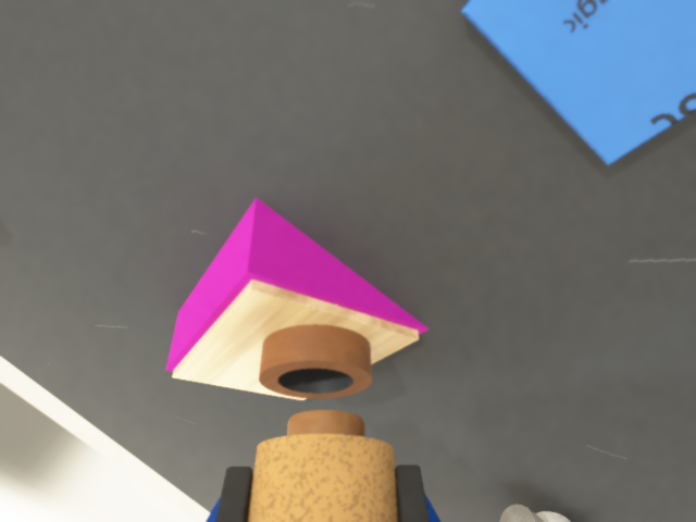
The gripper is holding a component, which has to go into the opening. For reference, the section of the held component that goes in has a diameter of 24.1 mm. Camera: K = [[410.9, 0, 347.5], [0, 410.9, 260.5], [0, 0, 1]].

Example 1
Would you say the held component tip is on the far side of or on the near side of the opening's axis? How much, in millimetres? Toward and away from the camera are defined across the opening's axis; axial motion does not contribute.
Far side, 1.7 mm
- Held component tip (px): (326, 420)
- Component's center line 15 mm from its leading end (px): (324, 473)
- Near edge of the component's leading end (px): (327, 409)
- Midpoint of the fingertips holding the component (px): (324, 476)
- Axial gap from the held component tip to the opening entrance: 11.7 mm
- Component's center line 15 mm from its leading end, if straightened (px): (325, 473)
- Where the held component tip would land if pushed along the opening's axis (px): (327, 383)
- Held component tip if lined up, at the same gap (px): (314, 418)
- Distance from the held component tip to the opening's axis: 4.2 mm
